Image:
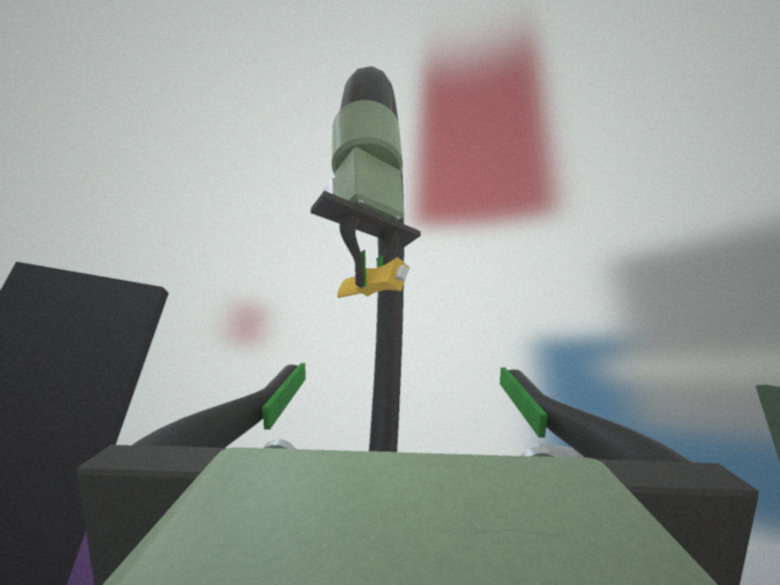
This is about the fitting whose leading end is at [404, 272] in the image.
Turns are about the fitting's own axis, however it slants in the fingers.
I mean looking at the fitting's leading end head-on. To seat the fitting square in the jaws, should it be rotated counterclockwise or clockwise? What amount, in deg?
counterclockwise, 19 deg
